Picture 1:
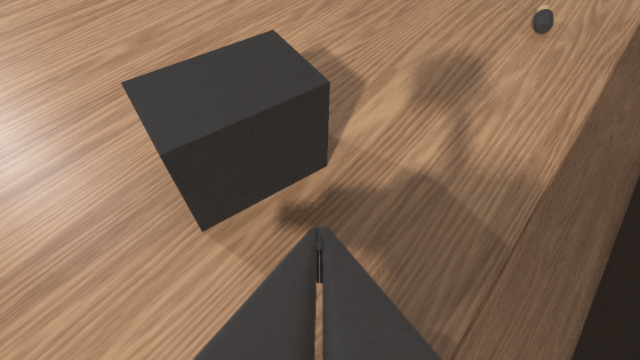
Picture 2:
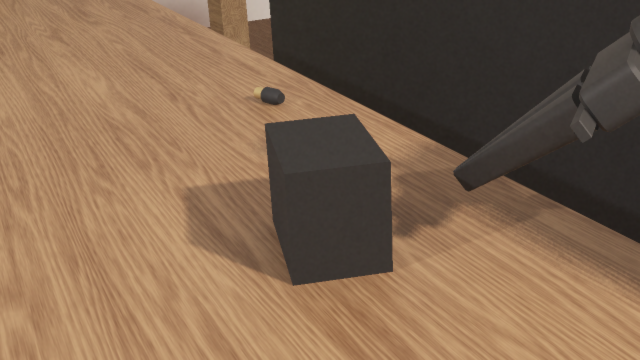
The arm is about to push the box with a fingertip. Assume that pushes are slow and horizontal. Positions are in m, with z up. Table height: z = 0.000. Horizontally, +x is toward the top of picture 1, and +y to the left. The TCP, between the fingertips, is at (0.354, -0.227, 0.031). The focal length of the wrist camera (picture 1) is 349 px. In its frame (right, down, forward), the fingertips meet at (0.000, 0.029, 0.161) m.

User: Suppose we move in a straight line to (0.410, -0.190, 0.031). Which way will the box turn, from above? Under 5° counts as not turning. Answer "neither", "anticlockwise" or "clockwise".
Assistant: neither

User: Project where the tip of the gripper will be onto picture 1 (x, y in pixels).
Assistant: (253, 150)

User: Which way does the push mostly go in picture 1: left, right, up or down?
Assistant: up

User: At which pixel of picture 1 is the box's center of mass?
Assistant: (238, 129)

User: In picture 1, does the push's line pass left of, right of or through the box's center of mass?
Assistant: Through it

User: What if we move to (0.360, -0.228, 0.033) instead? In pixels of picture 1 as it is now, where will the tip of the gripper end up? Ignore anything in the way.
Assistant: (322, 227)

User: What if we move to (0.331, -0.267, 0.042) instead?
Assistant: (422, 281)

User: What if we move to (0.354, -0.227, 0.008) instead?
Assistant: (319, 262)

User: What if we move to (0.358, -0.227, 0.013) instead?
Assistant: (319, 251)
